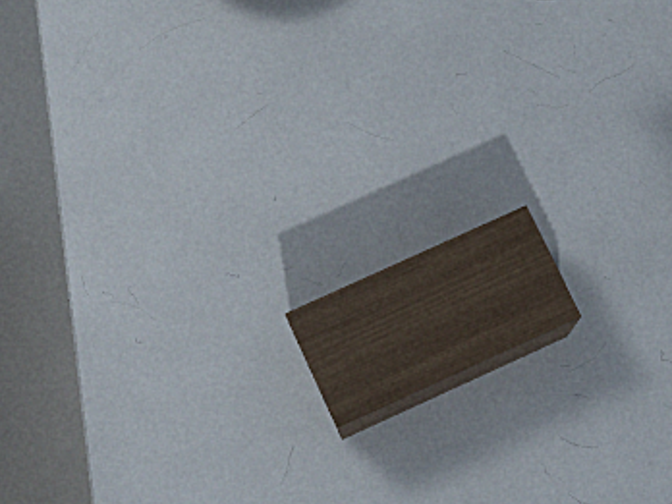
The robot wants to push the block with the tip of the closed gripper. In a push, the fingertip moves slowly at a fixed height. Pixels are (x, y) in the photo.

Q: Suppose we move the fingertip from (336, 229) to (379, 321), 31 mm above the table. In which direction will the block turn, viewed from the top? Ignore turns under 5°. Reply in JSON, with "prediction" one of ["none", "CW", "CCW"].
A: {"prediction": "CCW"}
